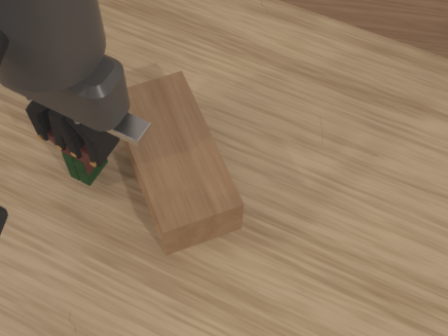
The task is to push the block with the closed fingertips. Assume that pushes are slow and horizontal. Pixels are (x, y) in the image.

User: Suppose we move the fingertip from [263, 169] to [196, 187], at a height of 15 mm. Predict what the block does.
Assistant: It slides, and turns clockwise by about 25° (seen from above).
